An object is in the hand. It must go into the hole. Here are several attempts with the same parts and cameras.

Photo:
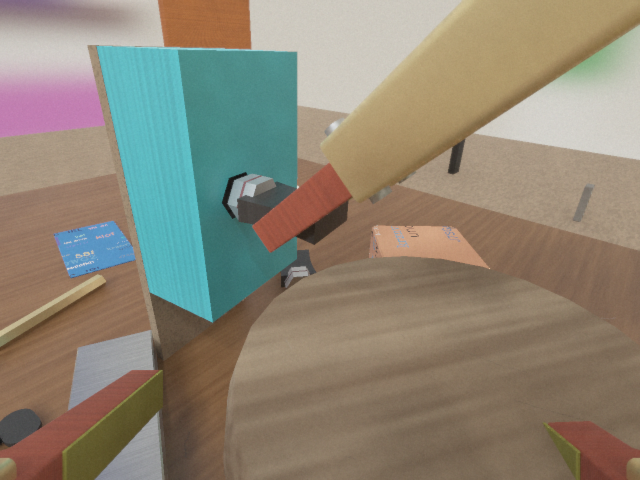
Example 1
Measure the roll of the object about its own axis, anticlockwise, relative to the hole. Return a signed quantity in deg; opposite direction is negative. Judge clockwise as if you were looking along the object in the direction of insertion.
0
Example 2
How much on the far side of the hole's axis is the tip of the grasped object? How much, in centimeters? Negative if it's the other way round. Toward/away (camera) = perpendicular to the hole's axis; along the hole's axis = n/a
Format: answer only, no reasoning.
0.00
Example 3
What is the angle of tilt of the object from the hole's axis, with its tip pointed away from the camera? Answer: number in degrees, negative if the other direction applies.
0
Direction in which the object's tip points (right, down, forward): [-0.86, -0.25, 0.44]
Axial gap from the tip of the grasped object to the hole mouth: 0.21 cm

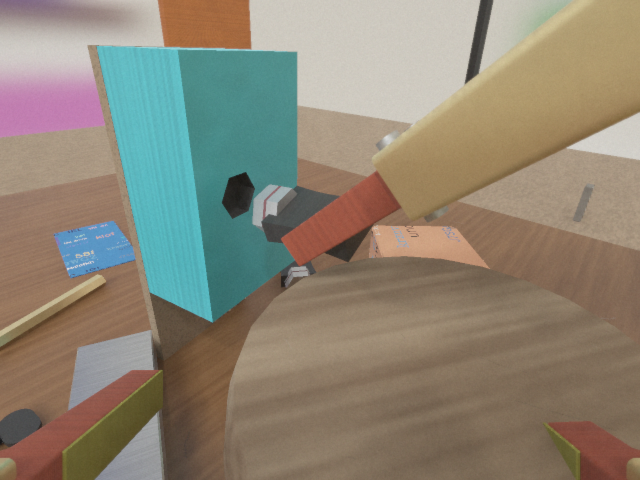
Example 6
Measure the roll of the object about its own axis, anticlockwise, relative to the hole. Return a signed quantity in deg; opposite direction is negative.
16
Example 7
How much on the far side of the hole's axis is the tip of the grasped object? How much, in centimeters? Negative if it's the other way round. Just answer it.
0.03
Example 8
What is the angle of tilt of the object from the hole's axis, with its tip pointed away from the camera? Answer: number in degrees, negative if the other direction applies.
1
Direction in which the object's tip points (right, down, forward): [-0.86, -0.20, 0.46]
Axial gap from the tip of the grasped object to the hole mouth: 1.30 cm

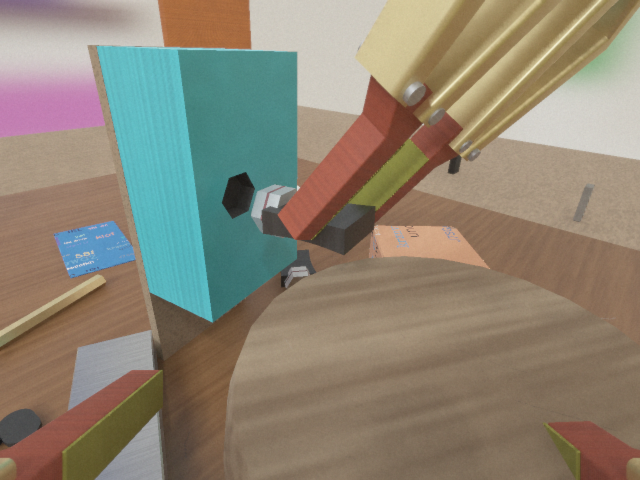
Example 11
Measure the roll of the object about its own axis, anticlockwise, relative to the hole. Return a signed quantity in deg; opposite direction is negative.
-1
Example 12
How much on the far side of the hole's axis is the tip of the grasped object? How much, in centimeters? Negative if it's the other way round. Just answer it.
0.11
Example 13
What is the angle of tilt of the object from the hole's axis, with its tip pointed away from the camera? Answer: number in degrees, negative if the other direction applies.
1
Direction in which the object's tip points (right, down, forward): [-0.86, -0.21, 0.46]
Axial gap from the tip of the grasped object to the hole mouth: 1.22 cm

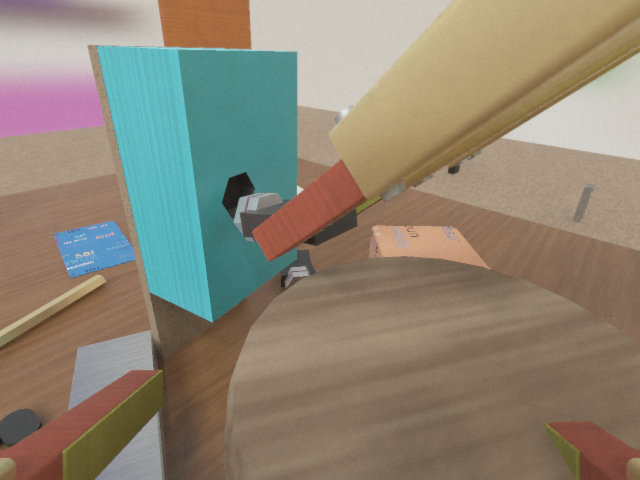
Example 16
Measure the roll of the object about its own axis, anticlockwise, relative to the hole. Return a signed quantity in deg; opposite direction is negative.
-5
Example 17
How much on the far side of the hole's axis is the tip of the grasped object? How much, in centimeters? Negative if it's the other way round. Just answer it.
-0.07
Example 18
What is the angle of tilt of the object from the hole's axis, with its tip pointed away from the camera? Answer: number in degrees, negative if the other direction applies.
11
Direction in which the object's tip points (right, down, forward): [-0.80, -0.08, 0.60]
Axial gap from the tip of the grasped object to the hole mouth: 0.85 cm

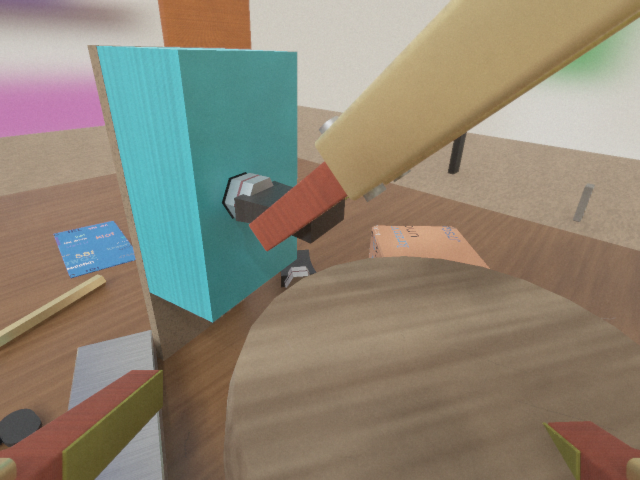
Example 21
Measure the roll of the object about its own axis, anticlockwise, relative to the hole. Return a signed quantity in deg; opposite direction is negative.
0
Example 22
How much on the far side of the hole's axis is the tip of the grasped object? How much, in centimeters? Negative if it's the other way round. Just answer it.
-0.01
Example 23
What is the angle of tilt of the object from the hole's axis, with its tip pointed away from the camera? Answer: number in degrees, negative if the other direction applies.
0
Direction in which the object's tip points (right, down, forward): [-0.86, -0.25, 0.44]
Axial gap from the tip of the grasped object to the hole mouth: 0.09 cm
